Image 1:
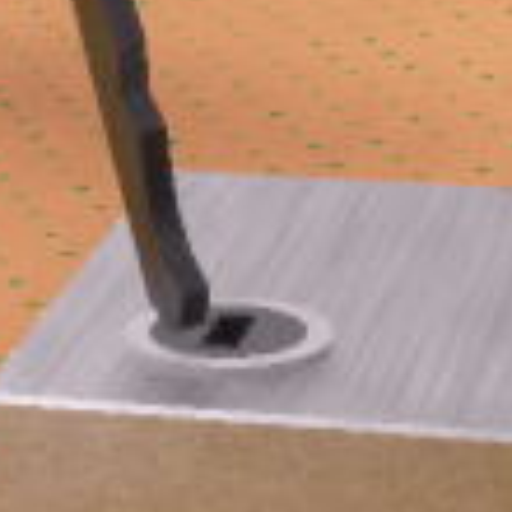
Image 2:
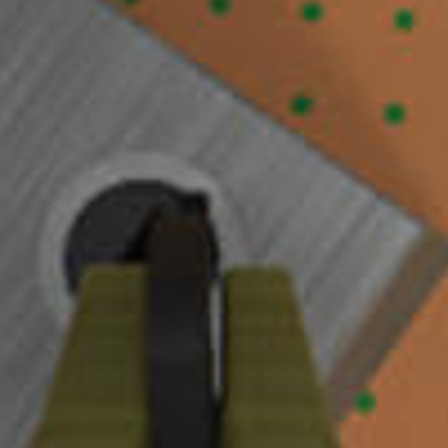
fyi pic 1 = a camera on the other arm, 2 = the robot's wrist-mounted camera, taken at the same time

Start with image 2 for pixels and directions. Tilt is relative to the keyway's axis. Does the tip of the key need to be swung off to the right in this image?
Yes.

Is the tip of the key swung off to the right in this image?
No.

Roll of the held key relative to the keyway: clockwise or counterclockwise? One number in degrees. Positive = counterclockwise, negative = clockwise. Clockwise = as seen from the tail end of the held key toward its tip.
37

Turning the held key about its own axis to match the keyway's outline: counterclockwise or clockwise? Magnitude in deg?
Clockwise, 37°

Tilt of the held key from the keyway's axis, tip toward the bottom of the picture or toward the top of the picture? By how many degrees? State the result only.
Up, 19°

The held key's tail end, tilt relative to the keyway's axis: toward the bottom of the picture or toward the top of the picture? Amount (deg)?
Down, 19°

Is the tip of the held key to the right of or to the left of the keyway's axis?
Right

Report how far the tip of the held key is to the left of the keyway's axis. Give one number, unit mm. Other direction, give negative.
-5.1

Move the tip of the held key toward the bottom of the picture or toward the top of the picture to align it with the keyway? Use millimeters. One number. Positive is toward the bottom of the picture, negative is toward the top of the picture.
2.6

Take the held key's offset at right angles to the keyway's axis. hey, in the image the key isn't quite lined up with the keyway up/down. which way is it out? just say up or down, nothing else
up
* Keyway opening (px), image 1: [228, 331]
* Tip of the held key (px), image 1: [187, 327]
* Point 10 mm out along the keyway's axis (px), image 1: [232, 219]
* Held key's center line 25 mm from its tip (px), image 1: [114, 38]
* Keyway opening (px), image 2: [141, 258]
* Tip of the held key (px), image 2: [195, 226]
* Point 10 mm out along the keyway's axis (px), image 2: [117, 252]
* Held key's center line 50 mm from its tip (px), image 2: [183, 431]
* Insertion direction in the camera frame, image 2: [0.15, 0.18, 0.97]
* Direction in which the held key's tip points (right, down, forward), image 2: [-0.02, -0.15, 0.99]
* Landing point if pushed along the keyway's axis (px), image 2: [198, 228]
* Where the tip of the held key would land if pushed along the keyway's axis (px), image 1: [187, 348]

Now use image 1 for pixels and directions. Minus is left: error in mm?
-3.6 mm

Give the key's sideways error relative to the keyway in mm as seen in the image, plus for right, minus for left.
-3.6 mm
